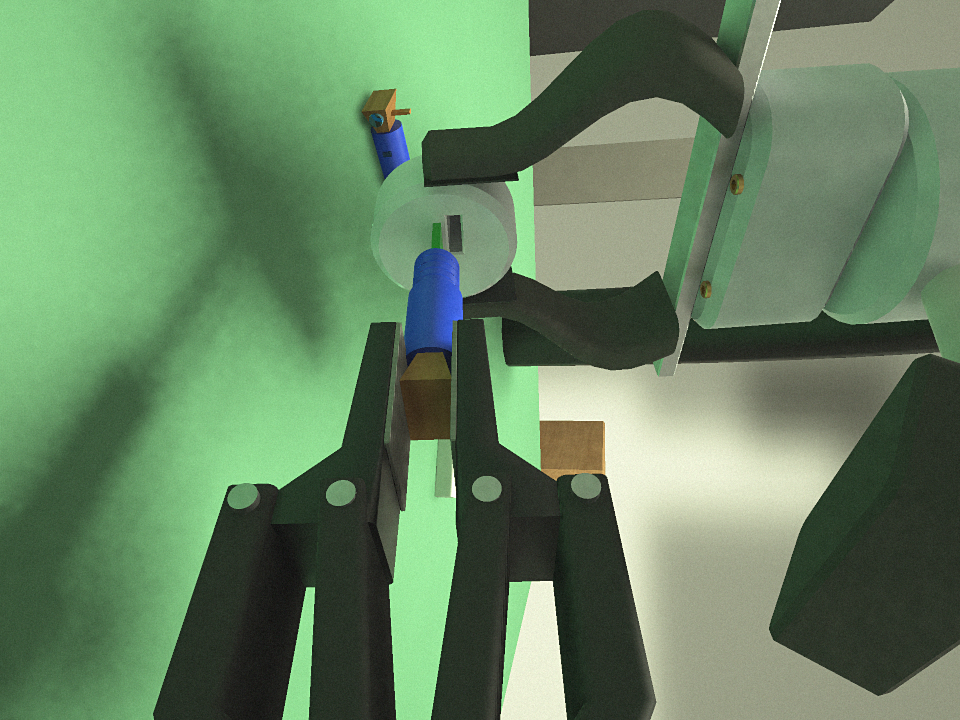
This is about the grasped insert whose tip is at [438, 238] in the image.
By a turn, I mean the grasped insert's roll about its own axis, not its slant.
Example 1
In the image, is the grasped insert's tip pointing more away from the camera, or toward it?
Away
